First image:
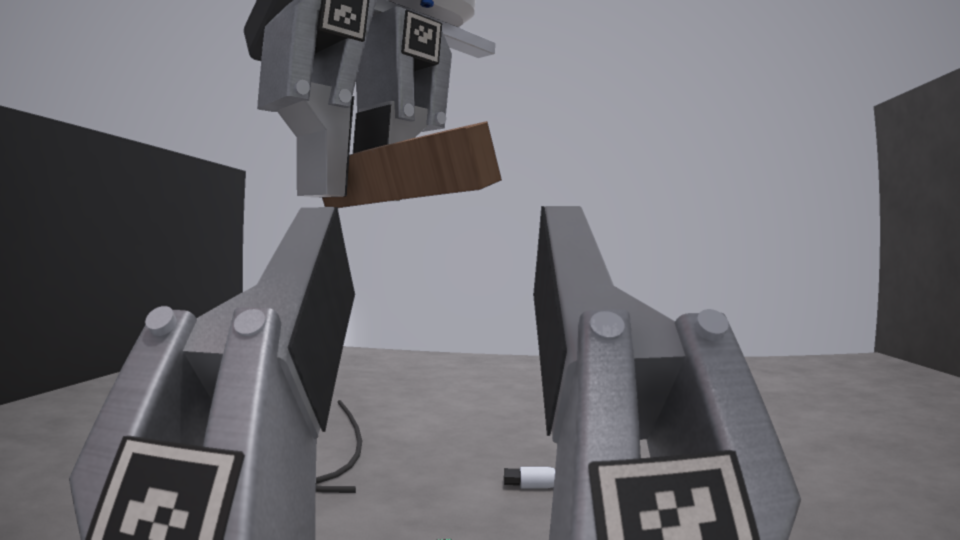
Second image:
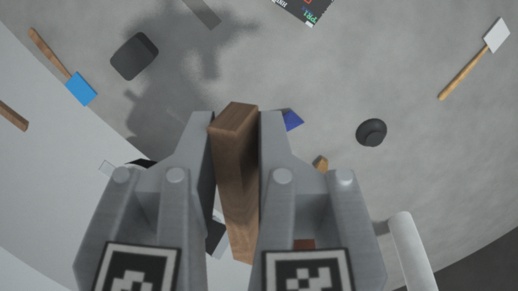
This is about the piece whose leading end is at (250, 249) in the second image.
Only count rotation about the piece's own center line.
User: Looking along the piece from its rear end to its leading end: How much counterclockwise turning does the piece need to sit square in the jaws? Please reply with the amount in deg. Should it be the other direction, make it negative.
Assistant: 22
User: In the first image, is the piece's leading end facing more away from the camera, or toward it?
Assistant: Toward
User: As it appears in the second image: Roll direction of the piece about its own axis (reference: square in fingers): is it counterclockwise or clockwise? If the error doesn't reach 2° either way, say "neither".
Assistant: Clockwise
